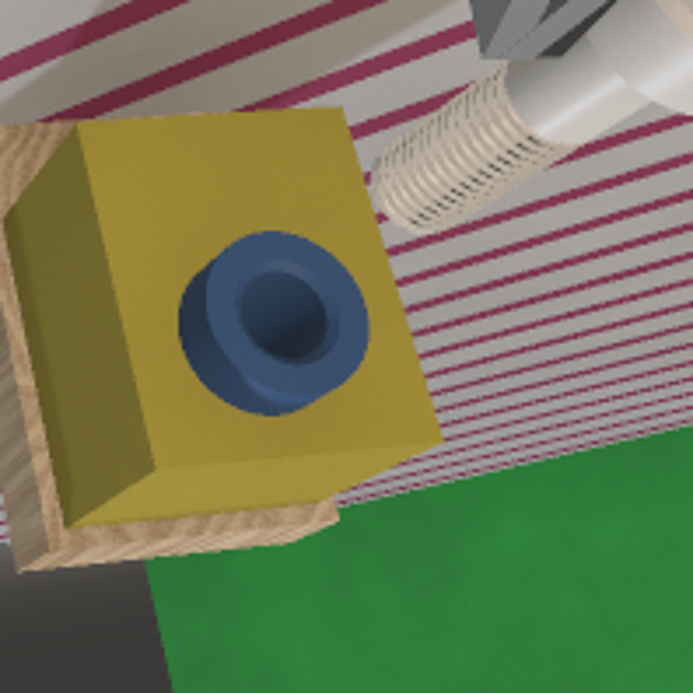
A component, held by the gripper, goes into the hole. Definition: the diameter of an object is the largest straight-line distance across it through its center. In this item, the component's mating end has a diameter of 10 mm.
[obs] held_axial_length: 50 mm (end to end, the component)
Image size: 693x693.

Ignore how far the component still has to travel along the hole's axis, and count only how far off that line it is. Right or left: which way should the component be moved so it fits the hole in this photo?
right
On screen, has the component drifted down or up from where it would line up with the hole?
Down
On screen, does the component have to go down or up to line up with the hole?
Up
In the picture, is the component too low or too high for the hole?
It's too low in the picture.
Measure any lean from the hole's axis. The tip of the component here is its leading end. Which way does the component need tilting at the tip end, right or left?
Right
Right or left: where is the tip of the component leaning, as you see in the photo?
left
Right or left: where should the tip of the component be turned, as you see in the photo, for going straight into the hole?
right
